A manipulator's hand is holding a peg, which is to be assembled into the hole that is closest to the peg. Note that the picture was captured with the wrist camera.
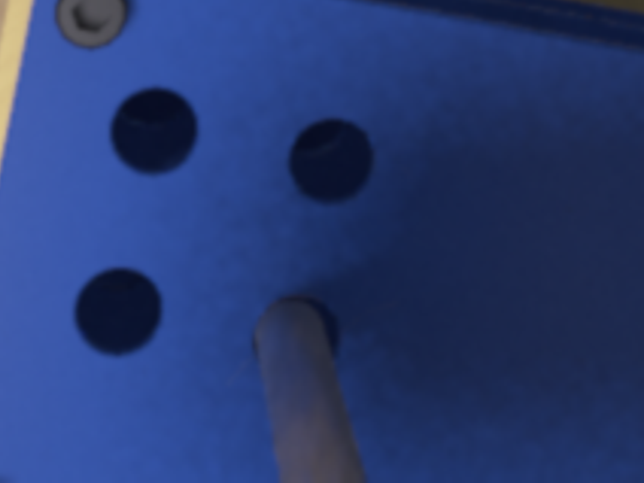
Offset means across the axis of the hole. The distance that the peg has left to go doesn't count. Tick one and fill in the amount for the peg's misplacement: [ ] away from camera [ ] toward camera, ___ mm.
Toward camera, 1 mm
